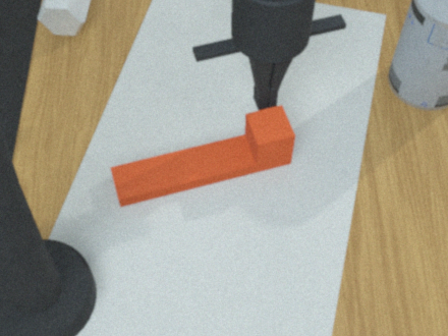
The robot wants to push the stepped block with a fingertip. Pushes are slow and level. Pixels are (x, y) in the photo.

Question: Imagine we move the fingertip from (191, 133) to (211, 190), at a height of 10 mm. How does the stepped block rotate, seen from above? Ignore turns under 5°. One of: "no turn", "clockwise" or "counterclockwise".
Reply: counterclockwise
